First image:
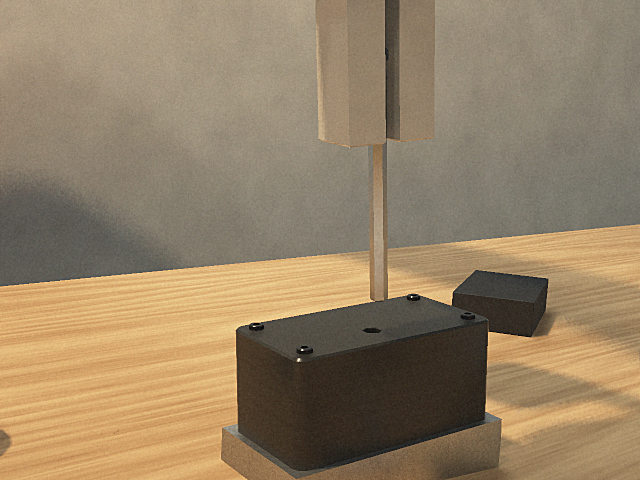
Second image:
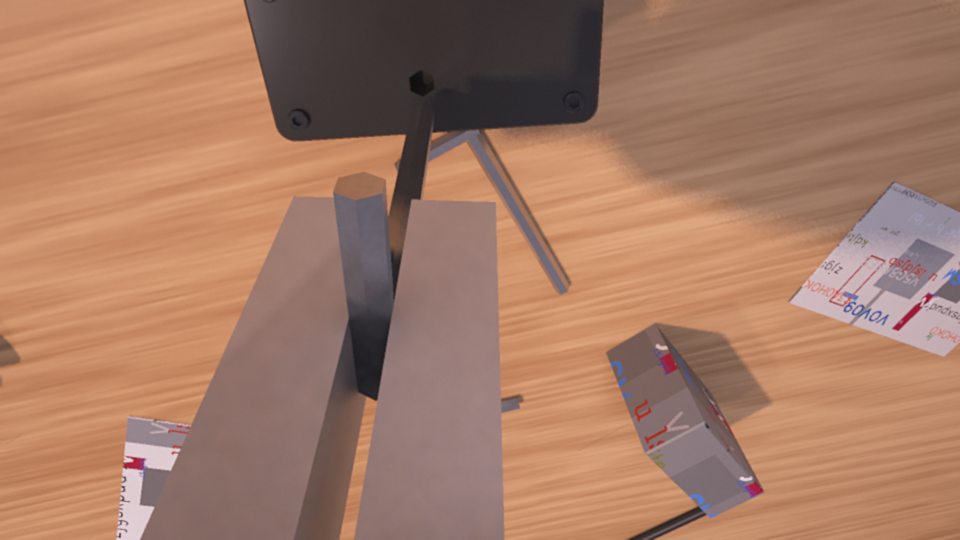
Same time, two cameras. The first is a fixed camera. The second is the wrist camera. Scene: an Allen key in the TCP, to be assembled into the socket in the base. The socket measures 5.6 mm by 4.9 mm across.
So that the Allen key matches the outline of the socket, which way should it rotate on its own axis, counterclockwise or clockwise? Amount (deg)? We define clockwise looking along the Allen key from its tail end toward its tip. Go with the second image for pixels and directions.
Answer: counterclockwise, 5°
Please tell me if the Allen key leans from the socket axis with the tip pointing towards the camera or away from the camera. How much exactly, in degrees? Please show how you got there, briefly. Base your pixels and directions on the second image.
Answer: If it were straight, the Allen key would be seen about 23° from end-on
It's seen about 25° from end-on
Its tail end leans 25 - 23 = 2° away from the camera, so its tip points towards the camera
So: towards, 2°
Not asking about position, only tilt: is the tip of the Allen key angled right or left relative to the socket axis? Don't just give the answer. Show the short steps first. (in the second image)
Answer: Tip at (422, 115)
50 mm back along its center line: (395, 270)
If it were straight, that would be at (409, 262)
The difference has a component of 13.5 px left
At about 7.44 px/mm, that's 13.5 / 7.44 = 1.8 mm
Its tail end leans asin(1.8 / 50) = 2° that way, so its tip points right
So: right
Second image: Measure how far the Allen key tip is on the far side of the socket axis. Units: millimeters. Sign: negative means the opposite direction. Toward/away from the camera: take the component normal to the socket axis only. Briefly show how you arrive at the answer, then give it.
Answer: The second image: tip at (422, 115), socket at (421, 84)
The first image: tip at (378, 299), socket at (372, 330)
Let g be the gap along the axis, d the offset away from the second image's camera, and s the offset to the right in the second image
s ≈ 0.8 mm
In the second image it looks 5.8 mm out along the axis: 0.35 g + 0.94 d - 0.01 s = 5.8
In the first image it looks 8.8 mm out along the axis: 0.96 g - 0.26 d + 0.12 s = 8.8
Solving: g = 9.8 mm, d = 2.5 mm
So: 2.5
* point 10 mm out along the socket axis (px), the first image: (372, 296)
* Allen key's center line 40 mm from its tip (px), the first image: (377, 159)
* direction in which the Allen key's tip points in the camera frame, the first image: [0.02, 0.97, 0.24]
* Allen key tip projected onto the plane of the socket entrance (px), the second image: (424, 96)
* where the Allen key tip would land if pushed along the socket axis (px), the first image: (378, 332)
